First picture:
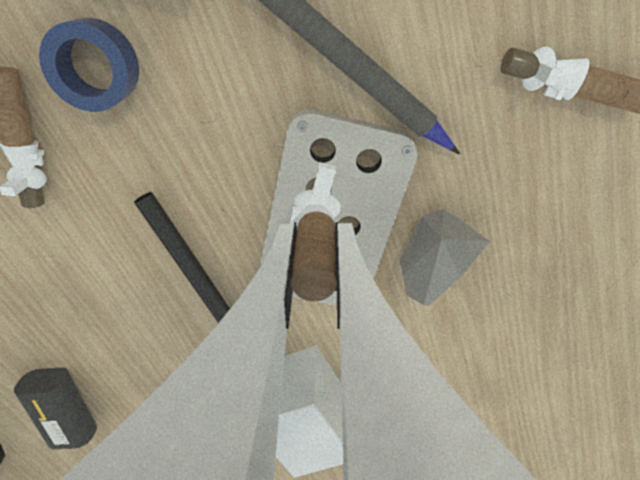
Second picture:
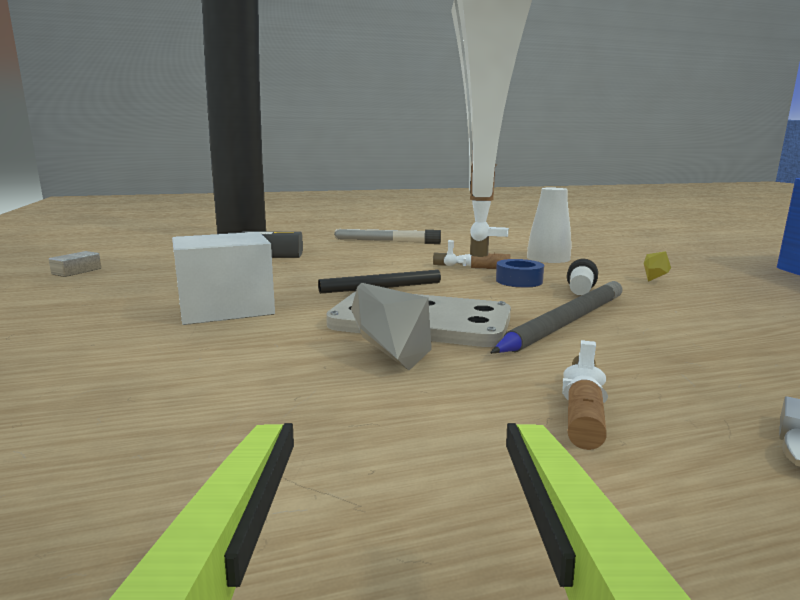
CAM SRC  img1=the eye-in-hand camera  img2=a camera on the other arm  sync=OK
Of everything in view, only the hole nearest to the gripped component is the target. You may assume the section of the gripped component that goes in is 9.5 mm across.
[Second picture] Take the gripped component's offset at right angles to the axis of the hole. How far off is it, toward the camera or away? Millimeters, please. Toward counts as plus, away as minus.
-1 mm

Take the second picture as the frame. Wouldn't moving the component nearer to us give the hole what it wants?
Yes
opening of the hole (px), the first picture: (322, 150)
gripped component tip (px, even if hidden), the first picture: (318, 189)
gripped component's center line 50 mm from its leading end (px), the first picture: (314, 267)
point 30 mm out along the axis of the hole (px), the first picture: (321, 180)
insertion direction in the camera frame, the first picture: [0.02, -0.52, 0.86]
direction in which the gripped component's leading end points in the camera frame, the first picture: [0.02, -0.52, 0.86]
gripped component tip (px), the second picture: (478, 255)
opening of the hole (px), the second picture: (483, 308)
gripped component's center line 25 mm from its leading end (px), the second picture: (481, 206)
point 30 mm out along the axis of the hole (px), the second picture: (486, 253)
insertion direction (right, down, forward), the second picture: [-0.01, 0.96, 0.29]
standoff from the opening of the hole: 0.029 m
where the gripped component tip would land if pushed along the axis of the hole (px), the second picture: (476, 307)
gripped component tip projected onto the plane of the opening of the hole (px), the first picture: (319, 159)

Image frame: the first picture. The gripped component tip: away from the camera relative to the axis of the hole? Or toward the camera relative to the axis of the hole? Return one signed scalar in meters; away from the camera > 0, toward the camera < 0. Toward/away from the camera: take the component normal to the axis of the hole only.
0.004

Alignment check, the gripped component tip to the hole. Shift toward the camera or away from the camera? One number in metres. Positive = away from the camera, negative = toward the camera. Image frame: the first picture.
-0.004
